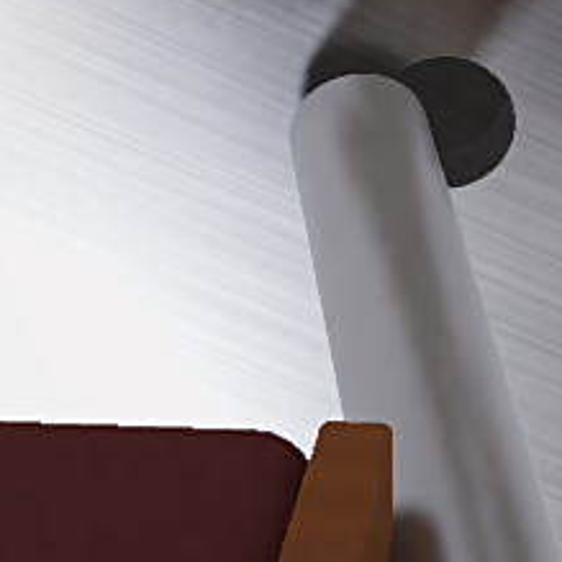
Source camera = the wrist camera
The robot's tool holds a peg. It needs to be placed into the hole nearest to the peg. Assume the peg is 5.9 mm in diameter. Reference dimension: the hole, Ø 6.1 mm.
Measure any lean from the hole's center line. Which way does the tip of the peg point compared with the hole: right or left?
Left

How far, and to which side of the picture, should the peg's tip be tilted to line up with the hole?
5.7° to the right

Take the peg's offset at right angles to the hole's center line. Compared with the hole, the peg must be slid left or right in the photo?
Right

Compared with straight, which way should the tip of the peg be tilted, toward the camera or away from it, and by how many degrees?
Away from the camera, 11.2°

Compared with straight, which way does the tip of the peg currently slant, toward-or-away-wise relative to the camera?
Toward the camera

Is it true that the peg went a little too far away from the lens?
No

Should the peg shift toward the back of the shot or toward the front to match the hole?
Toward the back
